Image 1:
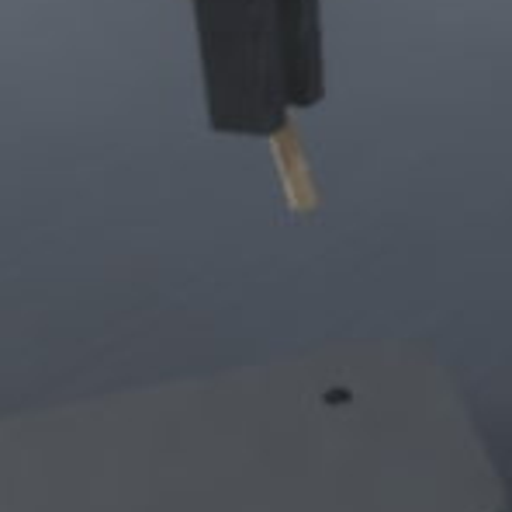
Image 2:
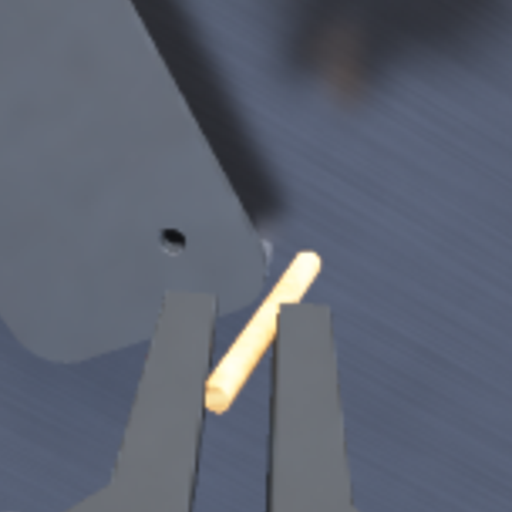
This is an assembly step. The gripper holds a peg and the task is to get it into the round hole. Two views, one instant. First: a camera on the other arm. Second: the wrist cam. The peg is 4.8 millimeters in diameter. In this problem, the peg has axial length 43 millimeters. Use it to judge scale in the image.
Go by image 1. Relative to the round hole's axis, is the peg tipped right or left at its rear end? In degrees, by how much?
6° left
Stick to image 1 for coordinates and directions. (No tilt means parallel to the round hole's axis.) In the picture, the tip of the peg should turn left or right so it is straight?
left
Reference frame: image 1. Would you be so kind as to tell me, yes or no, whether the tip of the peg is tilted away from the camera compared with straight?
Yes
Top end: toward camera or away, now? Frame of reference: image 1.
toward
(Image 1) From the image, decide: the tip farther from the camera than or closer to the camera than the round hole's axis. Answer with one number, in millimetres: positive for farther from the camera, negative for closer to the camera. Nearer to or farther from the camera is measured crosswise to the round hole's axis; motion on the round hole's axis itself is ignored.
+35.4
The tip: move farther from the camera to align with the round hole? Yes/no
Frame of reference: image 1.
no
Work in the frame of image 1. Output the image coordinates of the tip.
(303, 202)
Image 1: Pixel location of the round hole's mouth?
(338, 396)
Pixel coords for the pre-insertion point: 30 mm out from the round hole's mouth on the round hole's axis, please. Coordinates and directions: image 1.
(314, 258)
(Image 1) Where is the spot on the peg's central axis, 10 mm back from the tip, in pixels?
(291, 161)
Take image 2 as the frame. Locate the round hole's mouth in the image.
(172, 241)
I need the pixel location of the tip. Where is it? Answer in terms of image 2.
(308, 263)
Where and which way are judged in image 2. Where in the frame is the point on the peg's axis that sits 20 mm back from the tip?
(270, 318)
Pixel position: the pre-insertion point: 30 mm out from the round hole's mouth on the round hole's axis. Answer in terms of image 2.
(132, 318)
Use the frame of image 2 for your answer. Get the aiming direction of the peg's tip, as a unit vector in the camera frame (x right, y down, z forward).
[0.36, -0.46, 0.82]
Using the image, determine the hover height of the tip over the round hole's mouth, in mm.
23.8
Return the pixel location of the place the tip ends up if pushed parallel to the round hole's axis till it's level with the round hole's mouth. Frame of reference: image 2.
(322, 204)
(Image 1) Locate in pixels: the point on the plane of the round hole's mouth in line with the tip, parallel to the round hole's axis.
(322, 305)
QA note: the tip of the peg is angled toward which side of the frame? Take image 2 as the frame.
Right
